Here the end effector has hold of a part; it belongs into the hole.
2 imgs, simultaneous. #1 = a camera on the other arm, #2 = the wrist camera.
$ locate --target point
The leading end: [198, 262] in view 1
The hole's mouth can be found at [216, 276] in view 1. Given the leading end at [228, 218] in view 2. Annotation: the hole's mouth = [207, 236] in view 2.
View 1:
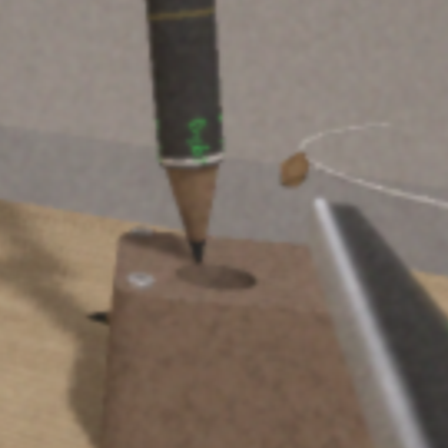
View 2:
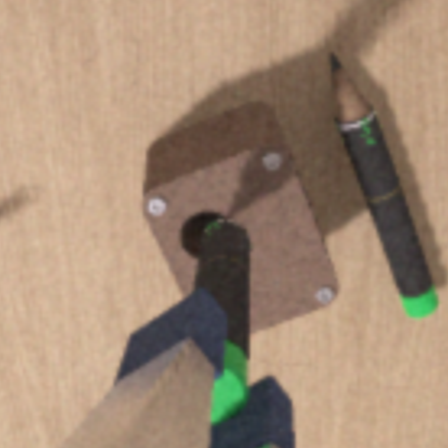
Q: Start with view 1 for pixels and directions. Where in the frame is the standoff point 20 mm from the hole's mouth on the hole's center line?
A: [227, 185]
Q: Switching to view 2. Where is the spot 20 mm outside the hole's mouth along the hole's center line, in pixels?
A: [209, 268]
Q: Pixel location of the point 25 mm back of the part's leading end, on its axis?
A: [225, 245]
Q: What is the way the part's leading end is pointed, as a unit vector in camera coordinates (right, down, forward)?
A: [0.12, -0.28, 0.95]
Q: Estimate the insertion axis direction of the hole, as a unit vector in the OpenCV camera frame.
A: [0.03, -0.42, 0.90]
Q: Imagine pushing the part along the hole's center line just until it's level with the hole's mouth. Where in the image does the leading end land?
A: [228, 218]
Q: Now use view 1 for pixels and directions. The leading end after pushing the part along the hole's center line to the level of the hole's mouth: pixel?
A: [198, 263]
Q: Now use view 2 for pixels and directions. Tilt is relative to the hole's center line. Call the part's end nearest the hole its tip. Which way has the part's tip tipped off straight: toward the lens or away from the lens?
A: Away from the lens, by 9.2°.
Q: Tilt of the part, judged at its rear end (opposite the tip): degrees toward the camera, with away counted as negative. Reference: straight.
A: 9.2°
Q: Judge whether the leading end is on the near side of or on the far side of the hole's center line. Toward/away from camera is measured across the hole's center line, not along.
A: near side
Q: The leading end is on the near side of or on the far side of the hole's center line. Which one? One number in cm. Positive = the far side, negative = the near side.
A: -0.6
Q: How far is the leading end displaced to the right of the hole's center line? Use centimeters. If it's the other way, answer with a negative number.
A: +0.7
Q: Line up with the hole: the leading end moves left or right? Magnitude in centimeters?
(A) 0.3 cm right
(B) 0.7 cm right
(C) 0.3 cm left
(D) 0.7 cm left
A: D
